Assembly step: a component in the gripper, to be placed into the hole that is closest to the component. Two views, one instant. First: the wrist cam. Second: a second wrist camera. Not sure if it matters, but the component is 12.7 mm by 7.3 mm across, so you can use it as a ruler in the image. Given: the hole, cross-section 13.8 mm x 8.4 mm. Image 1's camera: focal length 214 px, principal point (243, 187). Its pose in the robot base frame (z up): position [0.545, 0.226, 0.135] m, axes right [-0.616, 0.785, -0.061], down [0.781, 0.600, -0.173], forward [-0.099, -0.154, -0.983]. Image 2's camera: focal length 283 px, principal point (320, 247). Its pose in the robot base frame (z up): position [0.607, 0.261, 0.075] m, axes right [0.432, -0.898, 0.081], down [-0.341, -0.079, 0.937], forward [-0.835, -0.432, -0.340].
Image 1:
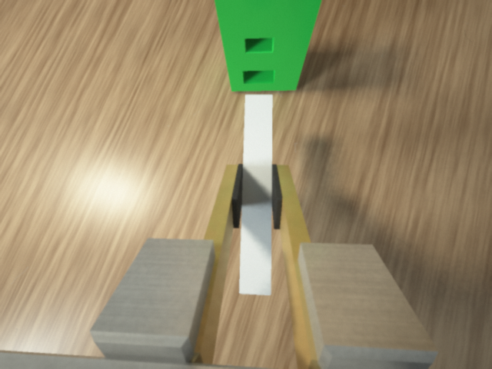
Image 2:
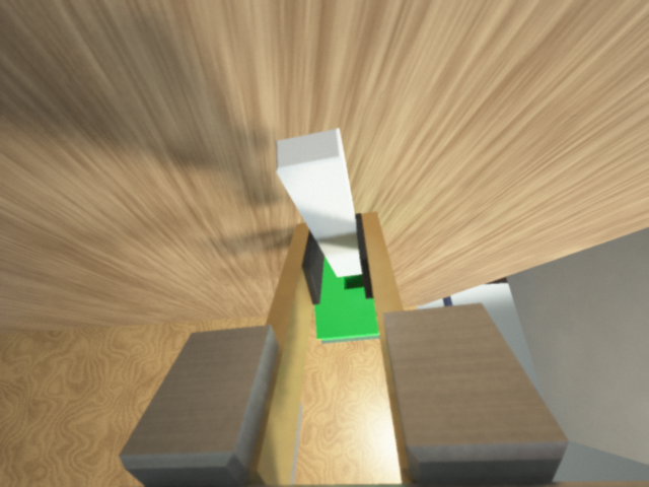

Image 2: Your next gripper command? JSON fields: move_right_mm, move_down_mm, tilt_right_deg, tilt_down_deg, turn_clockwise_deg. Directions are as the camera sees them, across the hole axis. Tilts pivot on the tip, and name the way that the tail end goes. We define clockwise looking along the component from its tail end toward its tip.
{"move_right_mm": 0.1, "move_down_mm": -0.1, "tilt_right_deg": 0, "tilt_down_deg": 0, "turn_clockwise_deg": 0}
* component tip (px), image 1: (258, 98)
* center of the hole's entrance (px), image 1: (259, 45)
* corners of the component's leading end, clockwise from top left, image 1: (246, 94), (271, 94), (270, 102), (246, 102)
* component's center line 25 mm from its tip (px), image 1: (257, 147)
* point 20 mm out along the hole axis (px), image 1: (258, 81)
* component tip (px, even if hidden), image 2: (349, 268)
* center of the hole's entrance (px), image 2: (355, 280)
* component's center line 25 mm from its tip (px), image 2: (344, 251)
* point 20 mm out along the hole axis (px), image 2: (351, 272)
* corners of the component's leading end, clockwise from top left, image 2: (337, 263), (361, 260), (363, 272), (338, 275)
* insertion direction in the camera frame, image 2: [0.19, 0.32, 0.93]
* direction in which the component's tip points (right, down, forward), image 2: [0.19, 0.32, 0.93]
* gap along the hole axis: 29.5 mm
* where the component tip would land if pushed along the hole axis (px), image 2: (354, 280)
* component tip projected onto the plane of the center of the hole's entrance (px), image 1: (259, 45)
